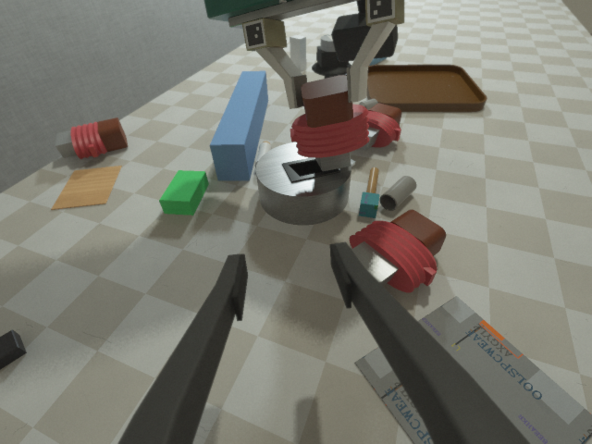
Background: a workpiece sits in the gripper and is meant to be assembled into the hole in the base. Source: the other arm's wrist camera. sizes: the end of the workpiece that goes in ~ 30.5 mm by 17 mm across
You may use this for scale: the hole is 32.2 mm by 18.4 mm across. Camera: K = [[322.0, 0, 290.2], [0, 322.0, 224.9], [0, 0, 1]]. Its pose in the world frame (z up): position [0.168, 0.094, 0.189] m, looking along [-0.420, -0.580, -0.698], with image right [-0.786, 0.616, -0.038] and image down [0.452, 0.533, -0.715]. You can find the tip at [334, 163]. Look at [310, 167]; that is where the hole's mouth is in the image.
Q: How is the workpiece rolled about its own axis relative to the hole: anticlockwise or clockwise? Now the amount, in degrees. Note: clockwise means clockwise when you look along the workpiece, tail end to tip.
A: 15 degrees clockwise

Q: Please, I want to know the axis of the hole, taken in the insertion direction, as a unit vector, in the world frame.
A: [0.00, 0.00, -1.00]
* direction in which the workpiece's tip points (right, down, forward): [0.20, 0.66, 0.72]

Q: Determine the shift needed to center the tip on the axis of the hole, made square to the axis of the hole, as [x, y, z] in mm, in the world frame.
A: [15.0, -13.9, 0.0]
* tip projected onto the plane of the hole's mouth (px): [334, 167]
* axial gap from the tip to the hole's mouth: 4 mm

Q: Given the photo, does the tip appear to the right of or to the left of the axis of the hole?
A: right

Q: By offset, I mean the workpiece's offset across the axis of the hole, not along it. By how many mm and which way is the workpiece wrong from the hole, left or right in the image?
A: 20 mm right

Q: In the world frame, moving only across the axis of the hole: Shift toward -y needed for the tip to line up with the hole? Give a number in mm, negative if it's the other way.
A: 14
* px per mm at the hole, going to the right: 1.2

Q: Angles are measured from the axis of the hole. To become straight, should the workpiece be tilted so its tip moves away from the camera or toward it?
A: It should be tilted so its tip moves toward the camera.

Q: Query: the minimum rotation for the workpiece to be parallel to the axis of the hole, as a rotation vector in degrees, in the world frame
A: [-3, -9, 0]
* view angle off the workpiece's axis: 53 degrees

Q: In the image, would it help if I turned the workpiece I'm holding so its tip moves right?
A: No

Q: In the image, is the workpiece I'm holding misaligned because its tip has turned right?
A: Yes
